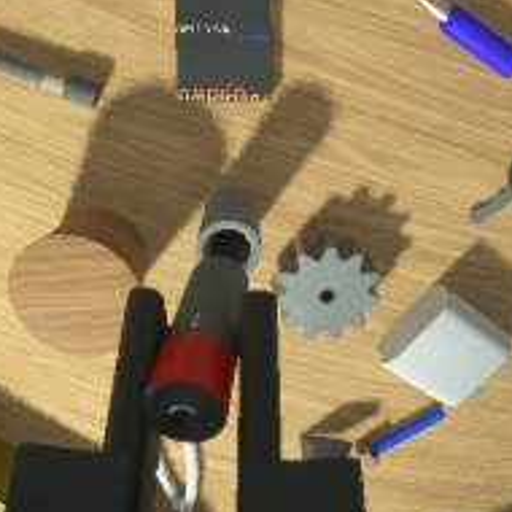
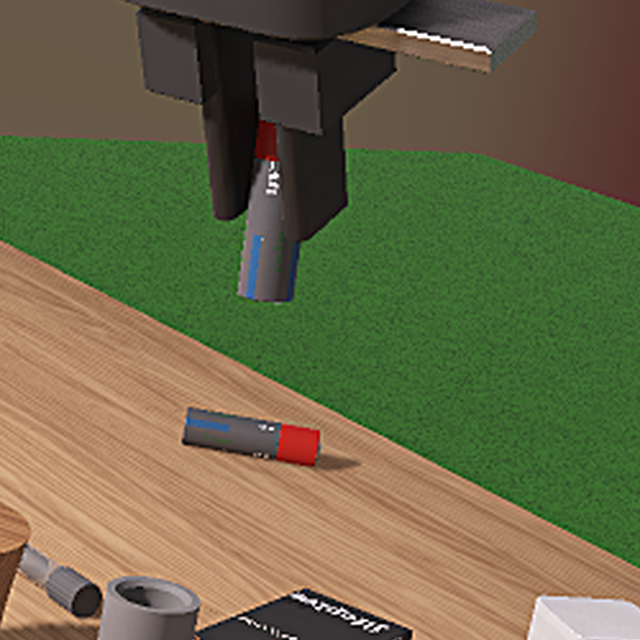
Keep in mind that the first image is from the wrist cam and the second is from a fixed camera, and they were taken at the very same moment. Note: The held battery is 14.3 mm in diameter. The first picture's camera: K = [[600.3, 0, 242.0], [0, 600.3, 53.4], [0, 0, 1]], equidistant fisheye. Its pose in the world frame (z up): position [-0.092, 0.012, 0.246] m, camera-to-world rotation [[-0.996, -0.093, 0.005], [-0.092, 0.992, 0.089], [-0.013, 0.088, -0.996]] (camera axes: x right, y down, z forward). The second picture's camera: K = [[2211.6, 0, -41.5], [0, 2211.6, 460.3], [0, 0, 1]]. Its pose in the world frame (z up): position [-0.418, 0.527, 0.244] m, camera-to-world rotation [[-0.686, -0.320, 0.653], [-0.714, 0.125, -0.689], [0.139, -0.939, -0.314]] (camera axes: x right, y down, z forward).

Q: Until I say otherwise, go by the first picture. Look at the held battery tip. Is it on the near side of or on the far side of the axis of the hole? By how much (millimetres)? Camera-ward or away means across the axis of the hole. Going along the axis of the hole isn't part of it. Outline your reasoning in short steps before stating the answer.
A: The first picture: tip at [219, 282], hole at [228, 250]
The second picture: tip at [265, 297], hole at [153, 594]
Let g be the gap along the axis, d the offset away from the first picture's camera, and s the offset to the right in the first picture
s ≈ -1.7 mm
In the first picture it looks 7.8 mm out along the axis: 0.41 g + 0.91 d + 0.01 s = 7.8
In the second picture it looks 79.4 mm out along the axis: 0.93 g - 0.28 d - 0.22 s = 79.4
Solving: g = 77.1 mm, d = -26.1 mm
Answer: 26.1 mm to the near side
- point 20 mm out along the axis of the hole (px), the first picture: [226, 274]
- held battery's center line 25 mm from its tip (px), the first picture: [204, 337]
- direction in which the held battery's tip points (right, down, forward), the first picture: [0.08, -0.09, 0.99]
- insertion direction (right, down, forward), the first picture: [0.01, -0.09, 1.00]
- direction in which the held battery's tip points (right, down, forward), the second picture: [-0.09, 0.96, 0.28]
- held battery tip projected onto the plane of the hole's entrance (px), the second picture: [212, 576]
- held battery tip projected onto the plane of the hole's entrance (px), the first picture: [230, 185]
